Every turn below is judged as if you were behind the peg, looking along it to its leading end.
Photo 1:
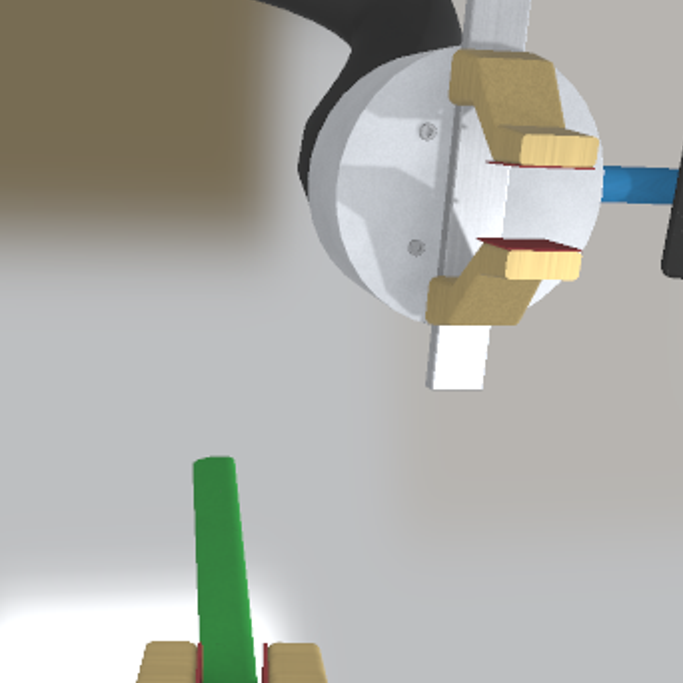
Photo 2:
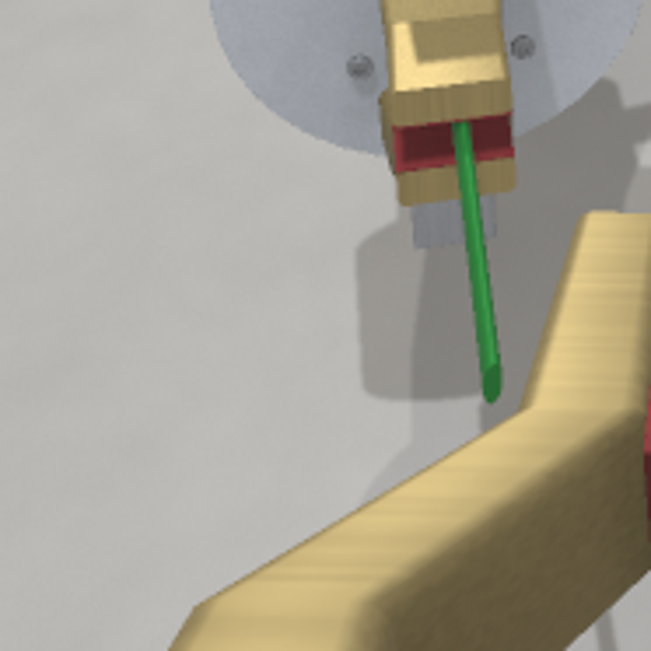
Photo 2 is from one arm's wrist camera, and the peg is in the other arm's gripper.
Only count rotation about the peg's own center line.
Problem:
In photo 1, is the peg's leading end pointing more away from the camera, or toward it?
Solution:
Away
